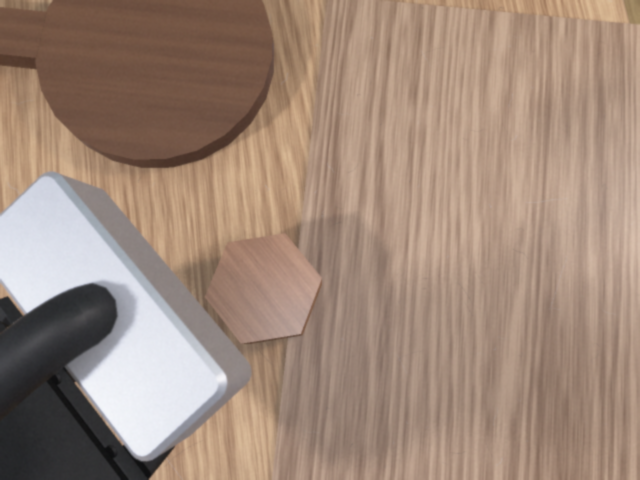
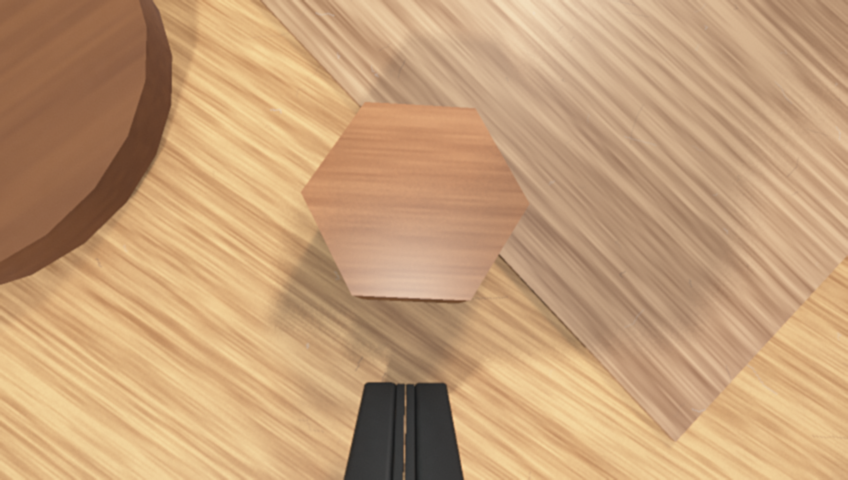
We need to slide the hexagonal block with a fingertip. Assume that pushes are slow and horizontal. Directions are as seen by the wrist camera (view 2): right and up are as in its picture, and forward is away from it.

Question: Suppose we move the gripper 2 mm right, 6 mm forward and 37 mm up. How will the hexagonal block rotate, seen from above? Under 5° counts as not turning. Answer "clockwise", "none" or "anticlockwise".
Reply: none

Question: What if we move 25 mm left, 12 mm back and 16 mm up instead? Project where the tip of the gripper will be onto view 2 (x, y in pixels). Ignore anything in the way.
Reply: (289, 364)
